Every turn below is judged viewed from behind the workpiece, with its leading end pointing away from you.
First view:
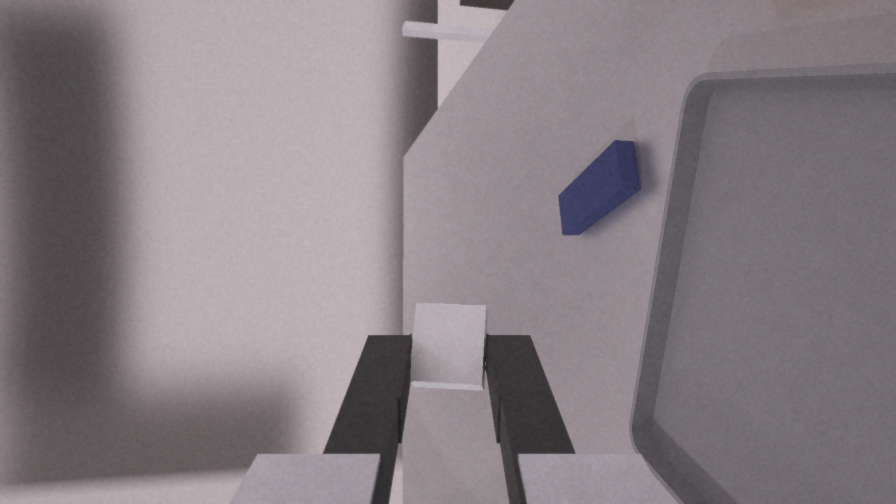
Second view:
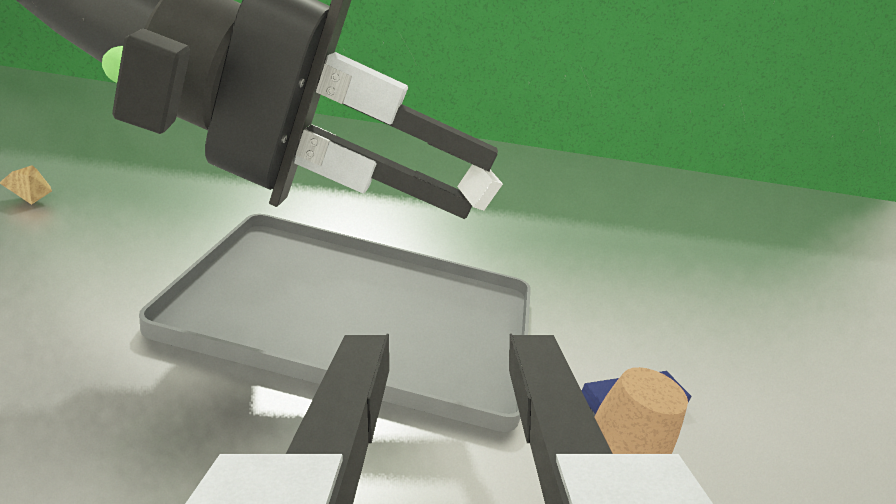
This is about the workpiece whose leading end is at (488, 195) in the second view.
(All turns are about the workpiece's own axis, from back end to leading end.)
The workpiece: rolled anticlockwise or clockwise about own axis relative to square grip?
anticlockwise
